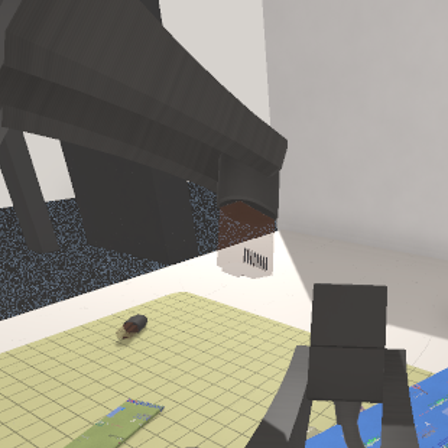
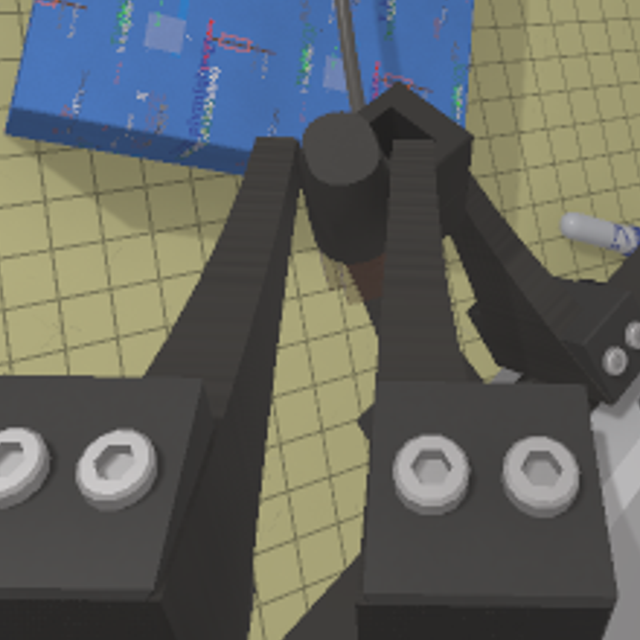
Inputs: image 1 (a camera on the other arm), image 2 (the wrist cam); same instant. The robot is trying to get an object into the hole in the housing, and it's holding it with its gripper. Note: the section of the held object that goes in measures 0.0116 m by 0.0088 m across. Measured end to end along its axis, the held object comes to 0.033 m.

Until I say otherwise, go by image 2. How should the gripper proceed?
Swing the object's back end 2° to the right, pivoting on its leading end. Roll it 28° anticlockwise, as seen from its back end. Shift the object 7.6 mm to the right and 28.2 mm away from the viewer. Then push it straight in.
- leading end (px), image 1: [245, 271]
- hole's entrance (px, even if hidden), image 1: [353, 293]
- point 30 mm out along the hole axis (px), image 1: [358, 191]
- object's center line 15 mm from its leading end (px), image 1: [248, 213]
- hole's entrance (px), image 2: [400, 133]
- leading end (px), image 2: [359, 269]
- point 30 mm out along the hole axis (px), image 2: [401, 14]
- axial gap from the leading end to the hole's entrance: 0.7 mm
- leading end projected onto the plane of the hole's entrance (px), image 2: [359, 271]
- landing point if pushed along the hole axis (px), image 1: [245, 274]

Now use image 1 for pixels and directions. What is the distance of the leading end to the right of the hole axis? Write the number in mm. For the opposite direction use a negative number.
-27.6

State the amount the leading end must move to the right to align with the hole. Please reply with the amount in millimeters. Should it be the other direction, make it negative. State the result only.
27.6
